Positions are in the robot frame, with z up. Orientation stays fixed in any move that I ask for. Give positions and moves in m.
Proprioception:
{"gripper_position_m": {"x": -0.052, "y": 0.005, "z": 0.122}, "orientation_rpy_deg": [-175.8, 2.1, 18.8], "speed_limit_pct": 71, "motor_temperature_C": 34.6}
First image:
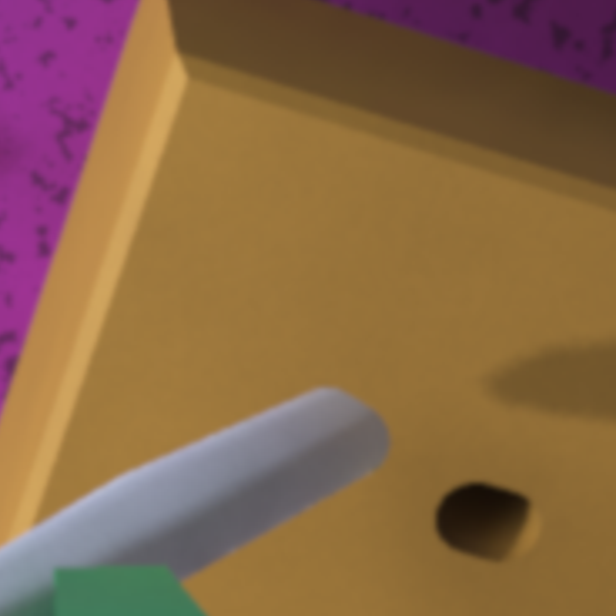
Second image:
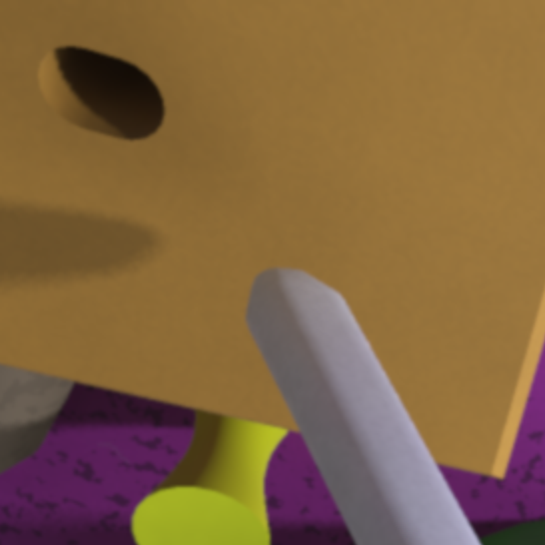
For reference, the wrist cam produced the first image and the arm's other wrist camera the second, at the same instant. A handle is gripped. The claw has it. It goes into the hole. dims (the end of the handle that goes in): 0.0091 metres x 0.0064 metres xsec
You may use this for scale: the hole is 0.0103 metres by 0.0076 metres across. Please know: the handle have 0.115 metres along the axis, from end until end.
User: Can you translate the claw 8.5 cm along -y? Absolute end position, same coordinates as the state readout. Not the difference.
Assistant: {"x": -0.052, "y": -0.080, "z": 0.122}

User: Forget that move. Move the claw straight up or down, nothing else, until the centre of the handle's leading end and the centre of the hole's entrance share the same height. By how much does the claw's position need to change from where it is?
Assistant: {"x": 0.000, "y": 0.000, "z": -0.009}

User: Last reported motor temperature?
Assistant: 34.6 C
